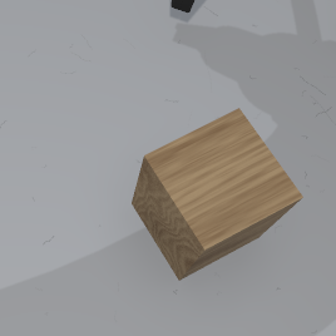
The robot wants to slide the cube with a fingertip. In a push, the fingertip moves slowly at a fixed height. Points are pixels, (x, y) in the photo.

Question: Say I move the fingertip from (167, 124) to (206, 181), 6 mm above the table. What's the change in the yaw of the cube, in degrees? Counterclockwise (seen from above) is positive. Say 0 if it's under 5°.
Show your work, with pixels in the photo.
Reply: In the photo, it goes mostly down.
The center of mass is at (206, 200). Projected to the push's height, it's at (196, 216).
The push's line passes right of the center of mass.
Pushing down, right of the center of mass, turns it clockwise.
Answer: -24
